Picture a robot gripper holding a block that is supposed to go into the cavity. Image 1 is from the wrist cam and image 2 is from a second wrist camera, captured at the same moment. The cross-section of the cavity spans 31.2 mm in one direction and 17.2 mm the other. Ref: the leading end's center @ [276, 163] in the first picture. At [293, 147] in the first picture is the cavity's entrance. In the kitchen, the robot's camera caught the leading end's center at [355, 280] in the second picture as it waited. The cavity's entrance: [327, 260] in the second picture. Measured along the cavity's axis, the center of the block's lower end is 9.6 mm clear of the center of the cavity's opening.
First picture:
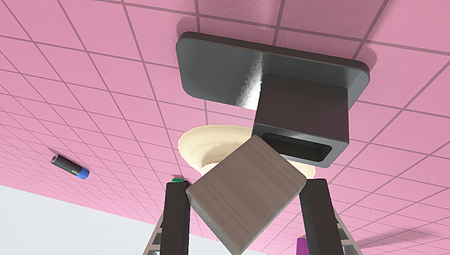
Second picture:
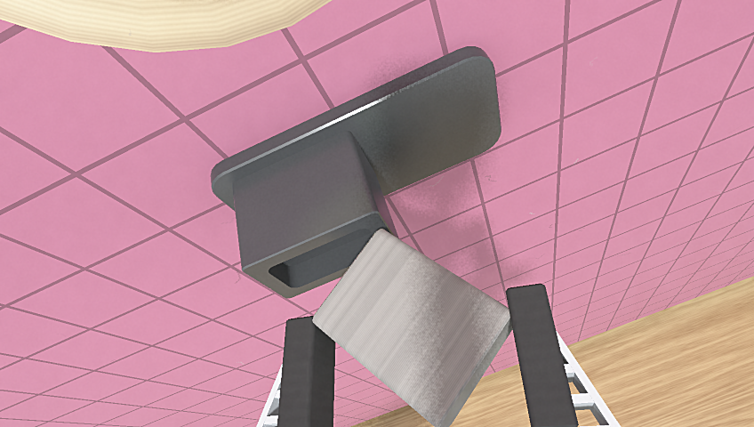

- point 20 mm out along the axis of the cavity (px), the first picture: [289, 188]
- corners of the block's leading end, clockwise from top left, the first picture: [255, 133], [308, 178], [298, 192], [251, 151]
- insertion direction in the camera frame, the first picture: [0.23, -0.82, 0.53]
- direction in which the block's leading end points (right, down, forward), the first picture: [0.73, -0.54, 0.42]
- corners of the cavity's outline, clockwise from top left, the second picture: [264, 270], [366, 226], [385, 251], [293, 289]
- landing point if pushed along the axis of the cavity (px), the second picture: [347, 251]
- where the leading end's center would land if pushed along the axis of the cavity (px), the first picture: [279, 145]
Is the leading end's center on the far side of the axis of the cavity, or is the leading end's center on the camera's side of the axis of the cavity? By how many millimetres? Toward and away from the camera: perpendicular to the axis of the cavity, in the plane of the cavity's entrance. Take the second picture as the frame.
camera's side, 2 mm
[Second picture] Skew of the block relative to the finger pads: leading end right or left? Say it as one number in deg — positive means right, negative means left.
-48.5
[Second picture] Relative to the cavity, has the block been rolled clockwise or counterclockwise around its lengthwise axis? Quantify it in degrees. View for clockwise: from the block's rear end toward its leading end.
counterclockwise, 1.4°
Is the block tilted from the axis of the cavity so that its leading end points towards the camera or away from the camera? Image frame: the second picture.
away
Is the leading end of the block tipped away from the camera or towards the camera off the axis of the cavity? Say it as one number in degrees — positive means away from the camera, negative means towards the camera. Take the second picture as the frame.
7.5
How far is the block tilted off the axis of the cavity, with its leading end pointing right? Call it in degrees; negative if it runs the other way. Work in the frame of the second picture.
-33.4
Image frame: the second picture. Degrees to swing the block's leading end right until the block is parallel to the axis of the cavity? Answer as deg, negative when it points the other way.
33.4
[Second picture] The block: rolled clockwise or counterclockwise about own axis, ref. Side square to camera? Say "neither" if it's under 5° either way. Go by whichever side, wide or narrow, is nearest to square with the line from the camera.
neither
